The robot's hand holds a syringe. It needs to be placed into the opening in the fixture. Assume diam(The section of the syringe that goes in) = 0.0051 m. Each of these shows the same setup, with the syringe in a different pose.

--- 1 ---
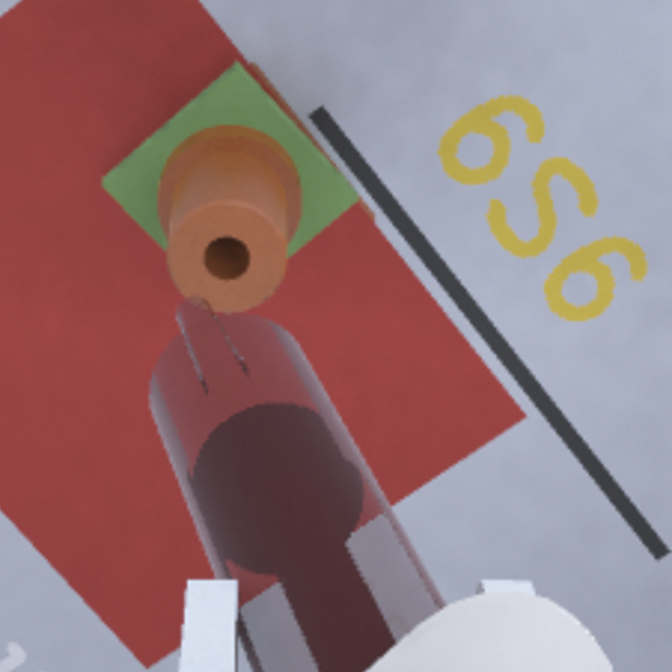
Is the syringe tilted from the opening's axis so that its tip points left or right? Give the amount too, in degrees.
left, 12°

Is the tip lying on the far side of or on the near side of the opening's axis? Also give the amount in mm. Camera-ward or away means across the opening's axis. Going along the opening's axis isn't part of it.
near side, 1.3 mm

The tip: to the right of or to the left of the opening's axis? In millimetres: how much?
left, 3.4 mm

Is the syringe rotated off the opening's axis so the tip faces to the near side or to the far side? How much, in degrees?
far side, 1°
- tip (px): (194, 312)
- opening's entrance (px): (226, 258)

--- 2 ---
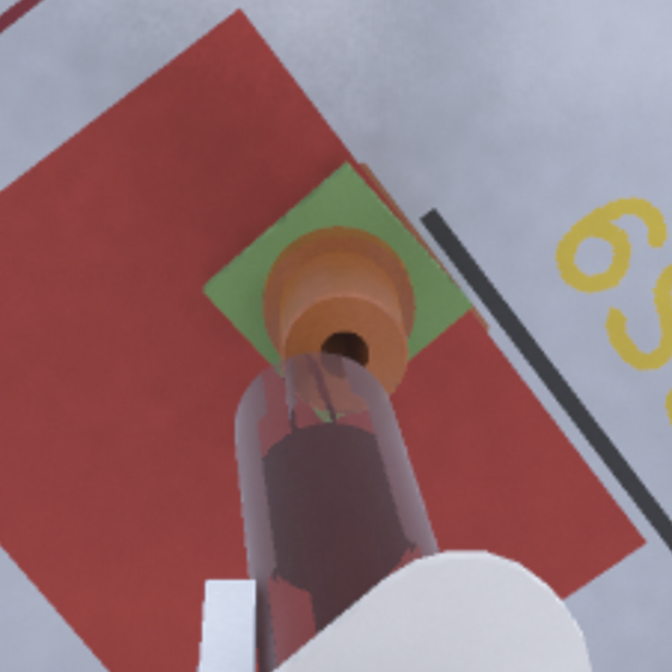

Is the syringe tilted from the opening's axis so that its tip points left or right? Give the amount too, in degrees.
left, 3°

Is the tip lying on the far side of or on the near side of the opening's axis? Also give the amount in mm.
far side, 1.1 mm

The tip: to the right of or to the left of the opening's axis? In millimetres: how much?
left, 4.9 mm
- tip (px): (302, 370)
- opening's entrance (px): (344, 354)

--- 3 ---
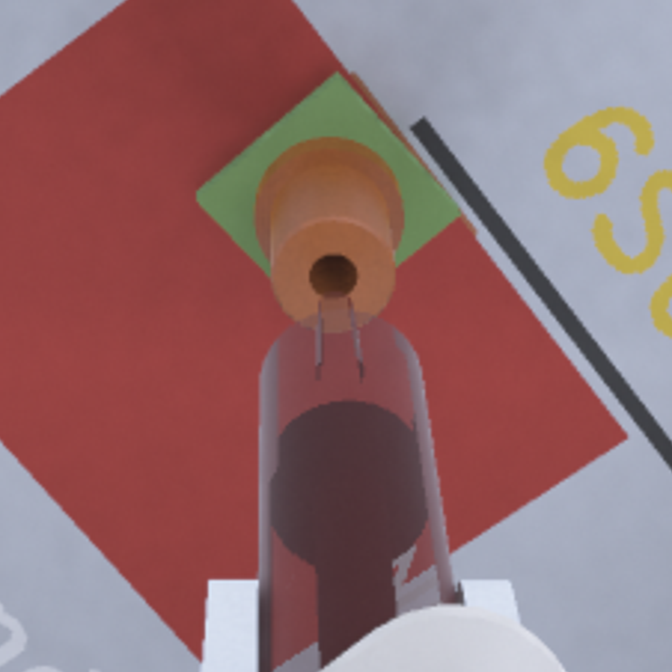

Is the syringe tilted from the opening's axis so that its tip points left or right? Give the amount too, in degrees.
0°

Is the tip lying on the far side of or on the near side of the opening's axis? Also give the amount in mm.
0.0 mm

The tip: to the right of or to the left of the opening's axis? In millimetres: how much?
0.0 mm

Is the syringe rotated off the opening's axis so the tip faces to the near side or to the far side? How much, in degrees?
0°
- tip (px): (335, 307)
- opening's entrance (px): (333, 276)
